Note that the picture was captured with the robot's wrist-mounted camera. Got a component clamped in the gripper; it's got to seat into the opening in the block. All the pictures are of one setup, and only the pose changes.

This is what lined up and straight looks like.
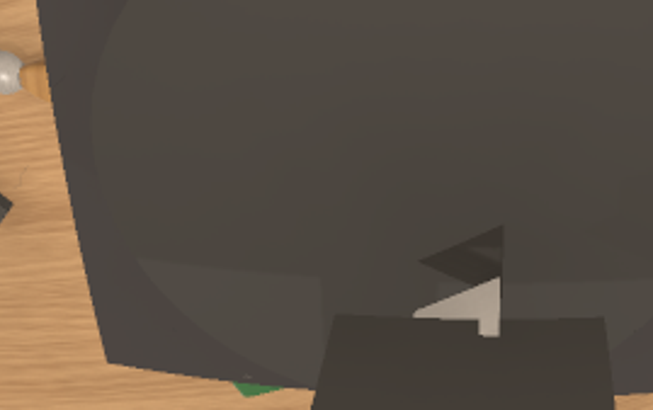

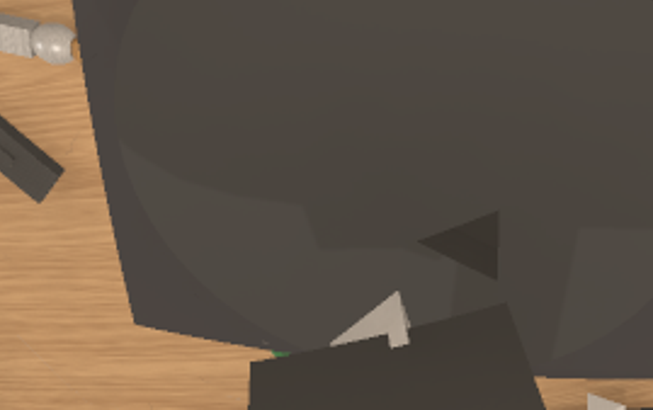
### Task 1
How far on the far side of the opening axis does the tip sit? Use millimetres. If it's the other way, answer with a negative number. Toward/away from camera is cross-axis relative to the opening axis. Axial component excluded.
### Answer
3.0
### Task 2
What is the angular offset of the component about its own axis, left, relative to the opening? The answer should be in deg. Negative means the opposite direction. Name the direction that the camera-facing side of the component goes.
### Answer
12
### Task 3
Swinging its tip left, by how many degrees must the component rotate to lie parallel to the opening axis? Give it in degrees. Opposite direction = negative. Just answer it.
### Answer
-15
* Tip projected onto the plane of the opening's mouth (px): (408, 247)
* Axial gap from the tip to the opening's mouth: 18.0 mm

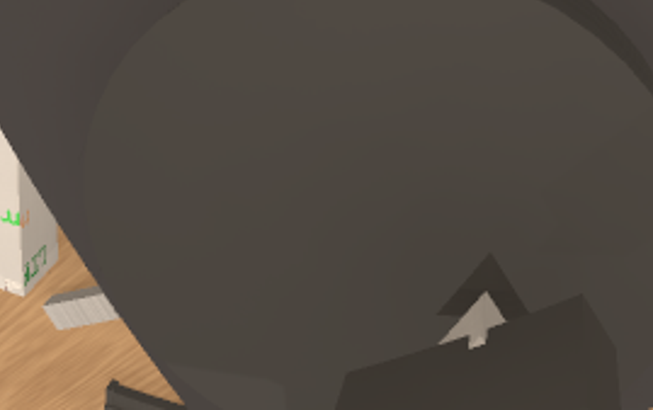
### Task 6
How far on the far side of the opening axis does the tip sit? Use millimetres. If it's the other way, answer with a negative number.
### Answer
0.0
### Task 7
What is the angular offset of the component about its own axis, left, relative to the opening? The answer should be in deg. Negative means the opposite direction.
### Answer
0
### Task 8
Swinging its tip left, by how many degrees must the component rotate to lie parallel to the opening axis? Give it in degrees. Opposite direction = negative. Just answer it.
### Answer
0
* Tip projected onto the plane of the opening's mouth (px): (486, 296)
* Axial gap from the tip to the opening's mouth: 8.0 mm
